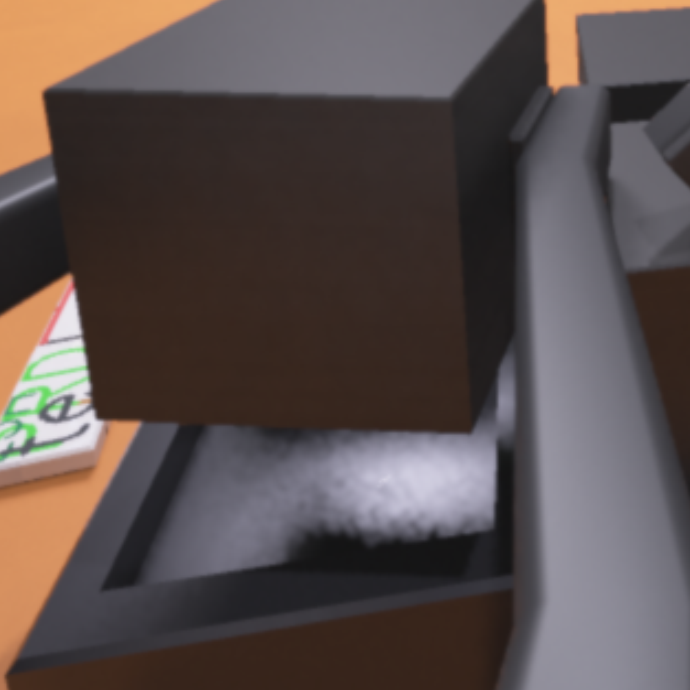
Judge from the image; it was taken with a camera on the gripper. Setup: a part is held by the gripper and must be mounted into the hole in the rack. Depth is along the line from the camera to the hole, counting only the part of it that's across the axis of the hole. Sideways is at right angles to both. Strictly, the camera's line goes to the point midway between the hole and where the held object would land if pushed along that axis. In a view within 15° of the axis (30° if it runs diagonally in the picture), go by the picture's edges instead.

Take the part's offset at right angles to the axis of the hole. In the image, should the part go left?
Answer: Yes
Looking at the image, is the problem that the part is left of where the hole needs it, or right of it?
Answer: It's right of it.
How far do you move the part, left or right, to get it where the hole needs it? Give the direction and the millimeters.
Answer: 4.6 mm left
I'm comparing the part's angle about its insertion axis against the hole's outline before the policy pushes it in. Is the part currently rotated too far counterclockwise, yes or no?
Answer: No.
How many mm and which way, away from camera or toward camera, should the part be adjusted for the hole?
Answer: 4.6 mm away from the camera.
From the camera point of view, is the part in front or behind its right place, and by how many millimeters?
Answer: In front, 4.6 mm
